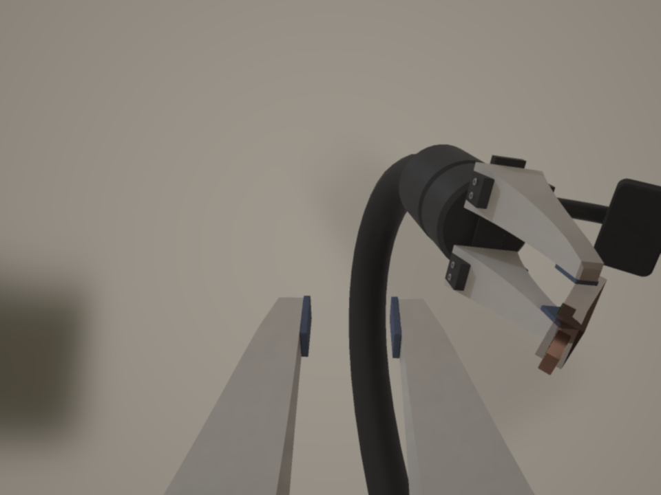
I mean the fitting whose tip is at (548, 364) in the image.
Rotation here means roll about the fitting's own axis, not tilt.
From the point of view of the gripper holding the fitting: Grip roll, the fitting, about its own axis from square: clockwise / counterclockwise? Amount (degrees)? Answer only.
Counterclockwise, 9.1°
